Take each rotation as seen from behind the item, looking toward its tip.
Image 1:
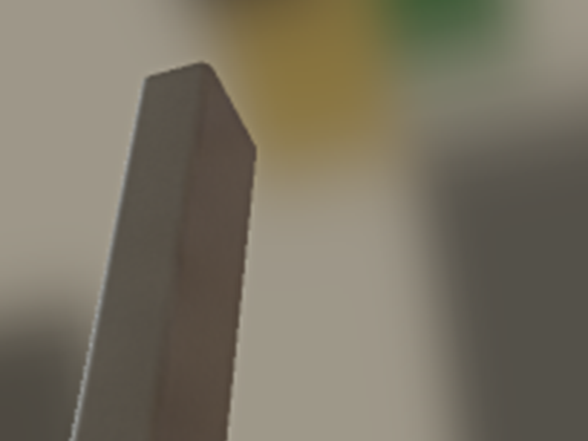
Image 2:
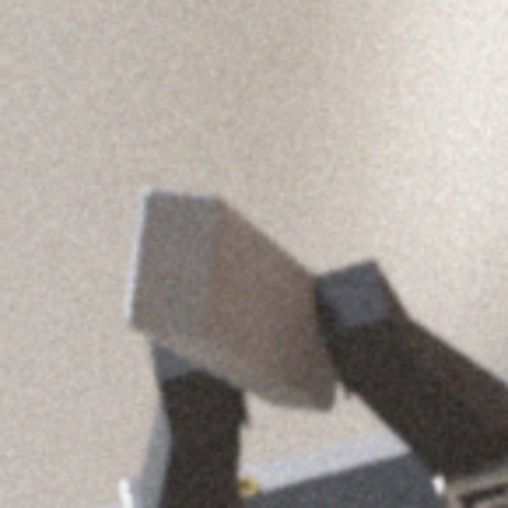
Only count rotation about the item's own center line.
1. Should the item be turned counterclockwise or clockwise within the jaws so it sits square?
clockwise
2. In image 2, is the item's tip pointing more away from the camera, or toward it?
toward
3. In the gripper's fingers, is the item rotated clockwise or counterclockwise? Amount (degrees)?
counterclockwise, 23°
